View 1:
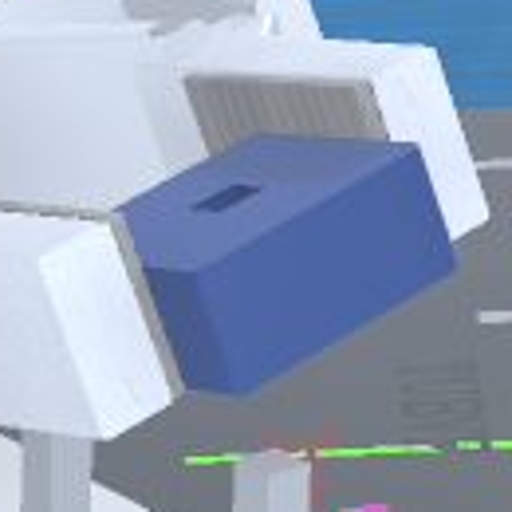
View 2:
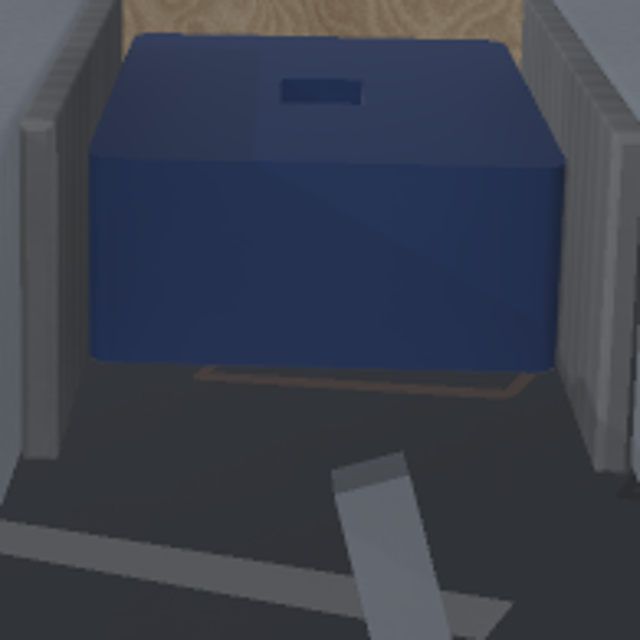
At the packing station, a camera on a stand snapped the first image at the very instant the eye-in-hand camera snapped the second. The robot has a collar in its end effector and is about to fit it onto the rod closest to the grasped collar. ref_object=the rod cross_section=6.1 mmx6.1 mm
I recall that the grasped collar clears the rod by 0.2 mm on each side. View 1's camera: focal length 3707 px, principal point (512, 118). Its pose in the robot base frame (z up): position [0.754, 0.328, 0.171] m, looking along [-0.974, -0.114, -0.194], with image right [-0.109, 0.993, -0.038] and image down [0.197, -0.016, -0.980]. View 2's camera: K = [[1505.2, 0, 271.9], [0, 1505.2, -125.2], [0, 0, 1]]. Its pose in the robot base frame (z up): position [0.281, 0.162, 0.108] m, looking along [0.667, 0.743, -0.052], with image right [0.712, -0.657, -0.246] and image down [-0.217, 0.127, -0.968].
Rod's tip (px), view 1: (272, 461)
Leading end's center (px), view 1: (269, 320)
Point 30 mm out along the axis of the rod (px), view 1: (280, 208)
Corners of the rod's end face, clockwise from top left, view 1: (234, 459), (276, 447), (310, 463), (268, 475)
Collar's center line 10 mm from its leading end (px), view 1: (240, 239)
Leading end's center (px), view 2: (318, 272)
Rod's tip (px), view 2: (369, 472)
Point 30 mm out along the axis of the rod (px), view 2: (276, 106)
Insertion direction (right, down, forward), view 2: [0.25, 0.97, -0.07]
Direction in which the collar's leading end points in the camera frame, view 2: [-0.02, 0.99, 0.15]
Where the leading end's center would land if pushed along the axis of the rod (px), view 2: (370, 477)
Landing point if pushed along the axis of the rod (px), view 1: (265, 457)
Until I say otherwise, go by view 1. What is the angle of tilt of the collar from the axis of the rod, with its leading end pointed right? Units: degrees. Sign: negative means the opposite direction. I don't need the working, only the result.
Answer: 20
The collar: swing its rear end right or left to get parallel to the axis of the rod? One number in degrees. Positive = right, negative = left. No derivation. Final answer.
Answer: 20
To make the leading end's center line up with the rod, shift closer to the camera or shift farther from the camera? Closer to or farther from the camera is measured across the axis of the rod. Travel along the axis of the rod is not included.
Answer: Closer
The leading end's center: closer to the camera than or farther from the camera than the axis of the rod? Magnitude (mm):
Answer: 1.0 mm farther
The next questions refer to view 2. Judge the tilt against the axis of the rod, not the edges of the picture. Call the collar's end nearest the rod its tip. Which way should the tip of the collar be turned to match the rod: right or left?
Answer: Right
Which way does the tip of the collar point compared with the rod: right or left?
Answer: Left
